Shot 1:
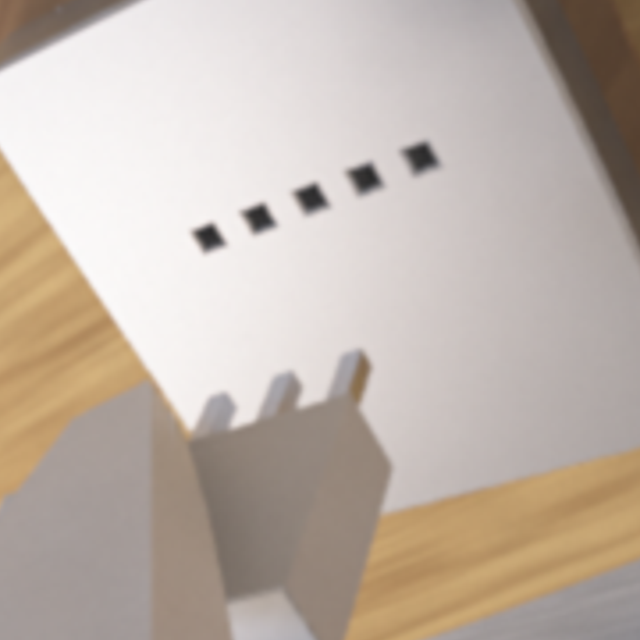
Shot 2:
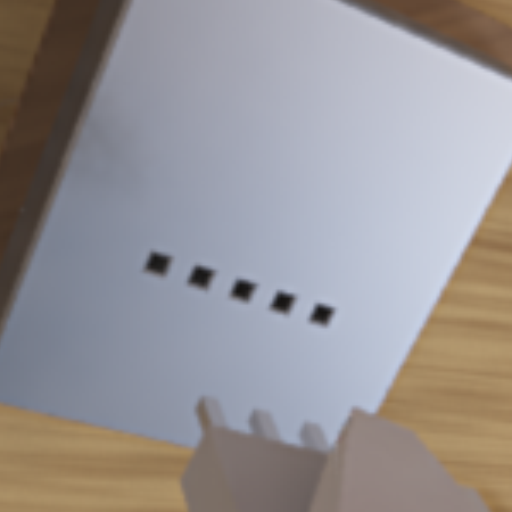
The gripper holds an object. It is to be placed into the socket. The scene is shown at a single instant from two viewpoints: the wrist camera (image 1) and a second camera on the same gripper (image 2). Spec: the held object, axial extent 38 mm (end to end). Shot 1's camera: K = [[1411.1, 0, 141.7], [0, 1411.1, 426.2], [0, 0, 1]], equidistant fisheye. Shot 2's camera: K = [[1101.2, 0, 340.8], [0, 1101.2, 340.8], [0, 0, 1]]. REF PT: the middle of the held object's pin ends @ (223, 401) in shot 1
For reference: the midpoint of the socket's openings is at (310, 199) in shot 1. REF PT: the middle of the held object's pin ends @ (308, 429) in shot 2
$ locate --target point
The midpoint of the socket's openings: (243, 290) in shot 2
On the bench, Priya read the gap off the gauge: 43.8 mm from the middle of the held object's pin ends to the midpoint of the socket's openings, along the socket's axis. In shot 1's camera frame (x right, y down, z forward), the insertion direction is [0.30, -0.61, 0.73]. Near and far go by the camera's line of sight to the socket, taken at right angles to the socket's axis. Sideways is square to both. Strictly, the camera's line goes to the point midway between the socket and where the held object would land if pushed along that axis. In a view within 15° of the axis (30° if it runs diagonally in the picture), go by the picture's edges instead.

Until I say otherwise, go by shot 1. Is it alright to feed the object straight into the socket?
Yes. It's lined up and straight, so slide it straight in.
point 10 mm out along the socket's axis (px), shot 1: (294, 238)
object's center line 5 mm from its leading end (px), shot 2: (318, 449)
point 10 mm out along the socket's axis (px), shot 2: (256, 317)
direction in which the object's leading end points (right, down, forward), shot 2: [-0.29, -0.49, 0.82]
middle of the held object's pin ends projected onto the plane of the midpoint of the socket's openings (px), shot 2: (241, 291)
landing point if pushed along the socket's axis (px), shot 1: (311, 198)
